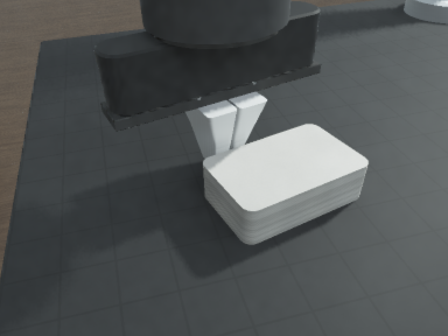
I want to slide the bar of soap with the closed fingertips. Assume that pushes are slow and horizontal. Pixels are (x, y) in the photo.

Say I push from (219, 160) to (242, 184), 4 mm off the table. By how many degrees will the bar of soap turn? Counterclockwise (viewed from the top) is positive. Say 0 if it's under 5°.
18
